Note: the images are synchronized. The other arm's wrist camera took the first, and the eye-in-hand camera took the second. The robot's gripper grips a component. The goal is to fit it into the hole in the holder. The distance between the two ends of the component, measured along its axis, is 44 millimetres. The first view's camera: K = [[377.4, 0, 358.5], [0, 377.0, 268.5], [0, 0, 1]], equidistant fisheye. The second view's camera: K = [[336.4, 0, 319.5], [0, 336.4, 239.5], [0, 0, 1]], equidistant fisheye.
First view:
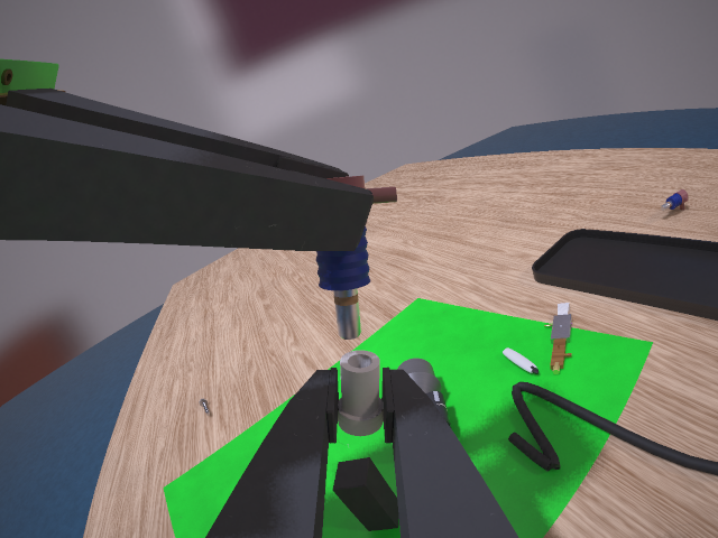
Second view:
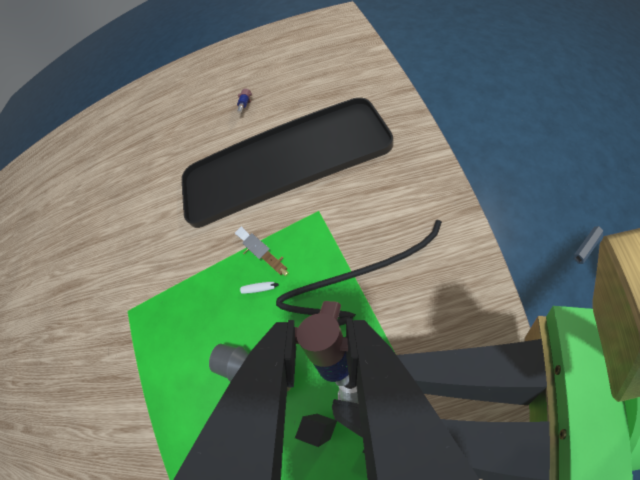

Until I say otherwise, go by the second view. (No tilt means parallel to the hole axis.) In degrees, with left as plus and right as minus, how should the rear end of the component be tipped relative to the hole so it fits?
-7°
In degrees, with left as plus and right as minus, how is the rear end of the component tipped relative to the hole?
+7°
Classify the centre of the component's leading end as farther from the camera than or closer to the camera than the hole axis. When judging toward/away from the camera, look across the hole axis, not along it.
closer
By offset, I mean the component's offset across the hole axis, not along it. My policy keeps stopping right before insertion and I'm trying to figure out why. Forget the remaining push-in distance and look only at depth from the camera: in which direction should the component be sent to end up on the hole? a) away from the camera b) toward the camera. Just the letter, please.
a
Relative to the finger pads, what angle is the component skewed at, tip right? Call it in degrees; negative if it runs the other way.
13
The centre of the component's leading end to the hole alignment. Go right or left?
right
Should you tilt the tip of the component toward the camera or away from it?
toward
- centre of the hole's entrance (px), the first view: x=359, y=360
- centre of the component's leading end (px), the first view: x=349, y=335
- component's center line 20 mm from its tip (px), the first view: x=343, y=267
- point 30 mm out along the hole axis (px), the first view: x=359, y=262
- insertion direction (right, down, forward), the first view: [0.01, 0.94, 0.35]
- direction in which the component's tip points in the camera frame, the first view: [0.08, 0.96, 0.25]
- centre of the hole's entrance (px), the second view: x=350, y=382
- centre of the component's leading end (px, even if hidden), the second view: x=342, y=380
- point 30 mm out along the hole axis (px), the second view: x=346, y=350
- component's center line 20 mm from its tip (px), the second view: x=332, y=361
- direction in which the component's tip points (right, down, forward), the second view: [0.24, 0.71, 0.67]
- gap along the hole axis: 7.0 mm
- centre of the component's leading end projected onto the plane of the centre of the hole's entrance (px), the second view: x=343, y=386
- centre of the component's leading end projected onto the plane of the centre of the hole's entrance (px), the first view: x=350, y=355
